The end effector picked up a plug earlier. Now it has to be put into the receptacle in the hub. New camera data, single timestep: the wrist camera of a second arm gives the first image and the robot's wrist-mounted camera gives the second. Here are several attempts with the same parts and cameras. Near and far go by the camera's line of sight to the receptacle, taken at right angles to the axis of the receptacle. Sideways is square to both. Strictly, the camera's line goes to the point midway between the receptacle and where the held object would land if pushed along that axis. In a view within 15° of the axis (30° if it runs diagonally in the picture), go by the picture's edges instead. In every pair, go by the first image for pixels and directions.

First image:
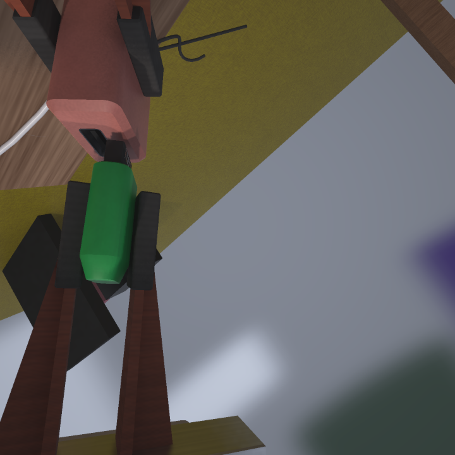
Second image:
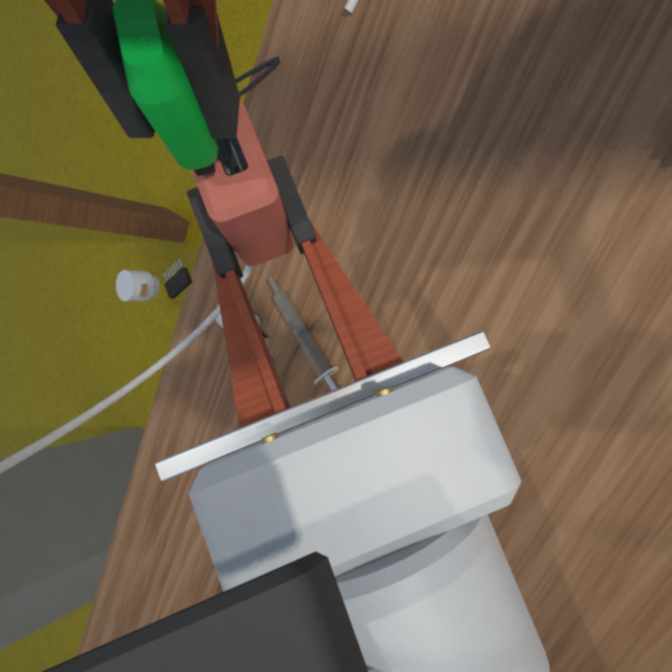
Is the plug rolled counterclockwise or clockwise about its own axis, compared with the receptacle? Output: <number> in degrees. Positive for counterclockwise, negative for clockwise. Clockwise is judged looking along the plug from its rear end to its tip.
-7.9
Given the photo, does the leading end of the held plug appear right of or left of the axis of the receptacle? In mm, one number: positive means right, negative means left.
+6
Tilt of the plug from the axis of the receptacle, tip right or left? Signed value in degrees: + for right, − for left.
+1.3
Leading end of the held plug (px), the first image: (120, 153)
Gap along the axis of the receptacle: 3 mm

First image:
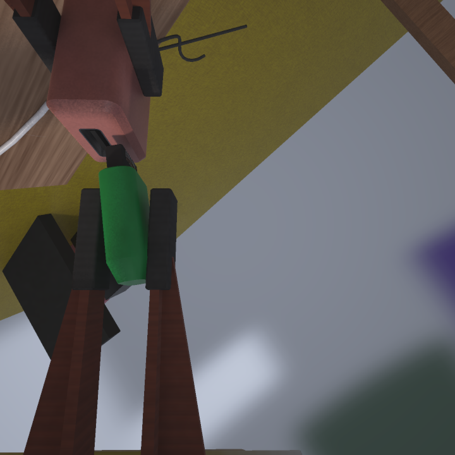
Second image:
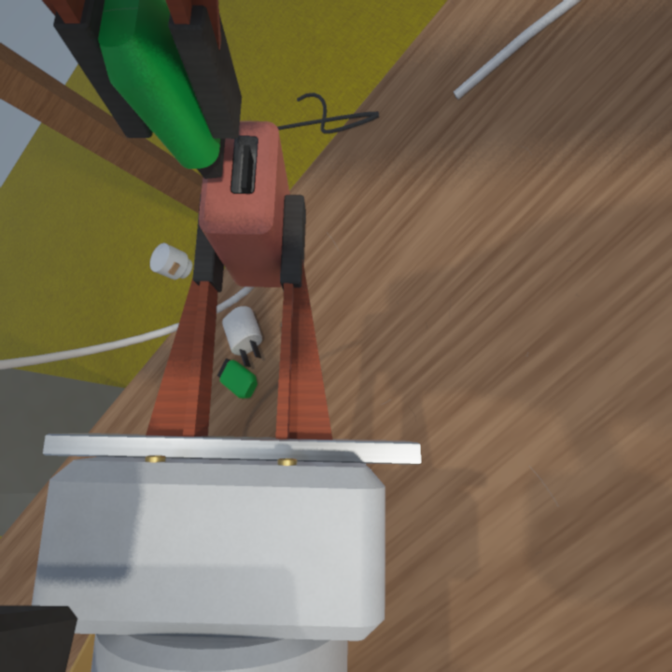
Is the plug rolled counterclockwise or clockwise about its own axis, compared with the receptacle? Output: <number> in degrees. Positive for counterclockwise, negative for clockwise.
+0.5
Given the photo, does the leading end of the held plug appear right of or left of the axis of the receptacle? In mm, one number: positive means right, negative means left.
+7
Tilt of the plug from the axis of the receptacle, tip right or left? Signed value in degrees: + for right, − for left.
-10.0
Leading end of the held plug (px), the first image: (122, 157)
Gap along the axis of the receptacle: 4 mm
